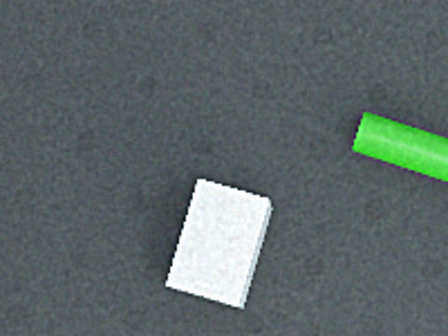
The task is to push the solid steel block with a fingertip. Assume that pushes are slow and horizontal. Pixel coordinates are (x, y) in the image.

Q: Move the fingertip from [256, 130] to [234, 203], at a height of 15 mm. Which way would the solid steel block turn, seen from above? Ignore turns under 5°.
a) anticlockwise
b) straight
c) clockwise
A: b
